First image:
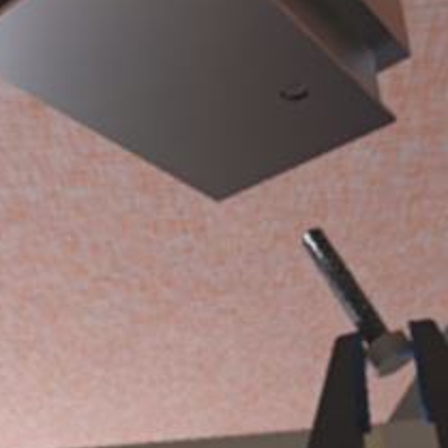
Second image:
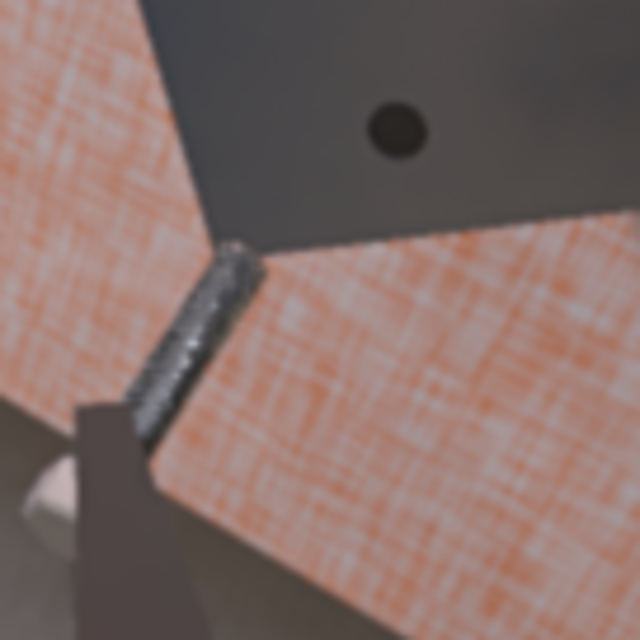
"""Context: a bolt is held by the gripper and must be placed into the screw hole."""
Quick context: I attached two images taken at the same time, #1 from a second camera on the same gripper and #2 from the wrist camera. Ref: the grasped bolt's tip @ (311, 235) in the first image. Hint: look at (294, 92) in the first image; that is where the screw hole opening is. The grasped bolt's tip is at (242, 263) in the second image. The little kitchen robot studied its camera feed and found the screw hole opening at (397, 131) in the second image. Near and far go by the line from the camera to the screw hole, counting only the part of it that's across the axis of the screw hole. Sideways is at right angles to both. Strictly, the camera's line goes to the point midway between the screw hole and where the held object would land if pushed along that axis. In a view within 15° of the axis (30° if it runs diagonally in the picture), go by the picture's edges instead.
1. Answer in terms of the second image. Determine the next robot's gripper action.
Swing the bolt's rear end 15 degrees toward the top of the picture and 18 degrees to the near side, pivoting on its tip. Shift the bolt 0.5 mm toward the top of the picture and 0.7 mm to the far side. Then slide it straight in.
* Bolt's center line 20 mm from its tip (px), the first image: (356, 303)
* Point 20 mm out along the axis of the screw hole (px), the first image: (303, 161)
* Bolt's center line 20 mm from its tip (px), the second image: (149, 408)
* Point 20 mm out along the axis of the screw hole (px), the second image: (321, 193)
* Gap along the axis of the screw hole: 39.9 mm
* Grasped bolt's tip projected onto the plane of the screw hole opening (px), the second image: (404, 131)
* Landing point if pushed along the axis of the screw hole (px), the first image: (293, 90)
